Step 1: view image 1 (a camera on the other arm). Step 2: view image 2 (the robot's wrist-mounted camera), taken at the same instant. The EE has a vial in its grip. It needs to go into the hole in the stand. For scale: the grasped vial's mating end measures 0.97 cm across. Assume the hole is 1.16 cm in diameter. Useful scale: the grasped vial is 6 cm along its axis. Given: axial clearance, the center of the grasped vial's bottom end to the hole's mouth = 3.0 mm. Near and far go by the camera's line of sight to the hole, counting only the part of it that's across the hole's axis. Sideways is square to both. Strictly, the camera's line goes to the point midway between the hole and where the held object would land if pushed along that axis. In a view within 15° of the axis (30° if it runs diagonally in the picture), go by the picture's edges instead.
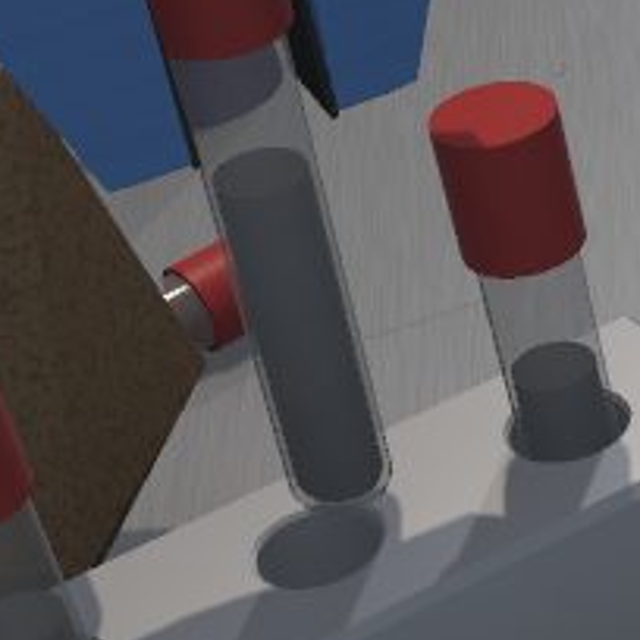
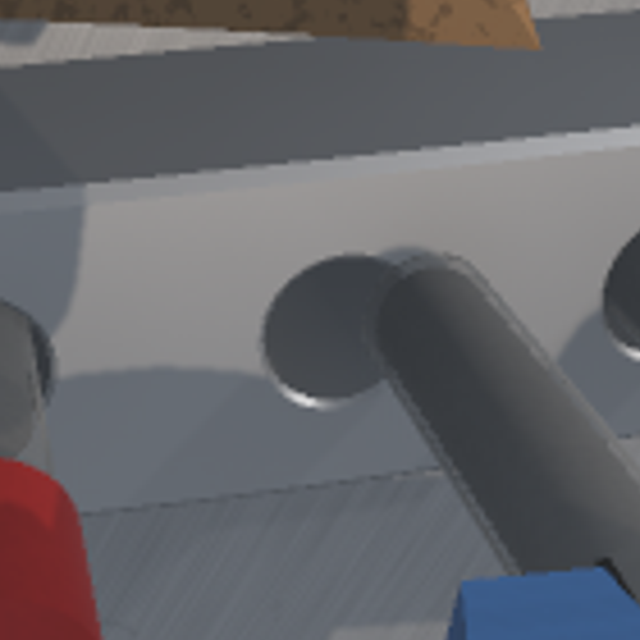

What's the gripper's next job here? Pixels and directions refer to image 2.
Tilt the vial's tail end 2.6° toward the viewer, pivoting on its tip. Shift the vial 5.7 mm to the left. Then push it straight in.
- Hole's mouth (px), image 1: (316, 546)
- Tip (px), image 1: (343, 484)
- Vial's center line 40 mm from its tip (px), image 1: (240, 98)
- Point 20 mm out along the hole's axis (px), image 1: (256, 366)
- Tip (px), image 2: (421, 309)
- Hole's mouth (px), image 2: (342, 333)
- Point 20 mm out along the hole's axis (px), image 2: (429, 482)
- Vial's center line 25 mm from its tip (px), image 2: (569, 514)
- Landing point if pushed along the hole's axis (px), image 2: (408, 291)
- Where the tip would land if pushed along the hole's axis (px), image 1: (351, 509)
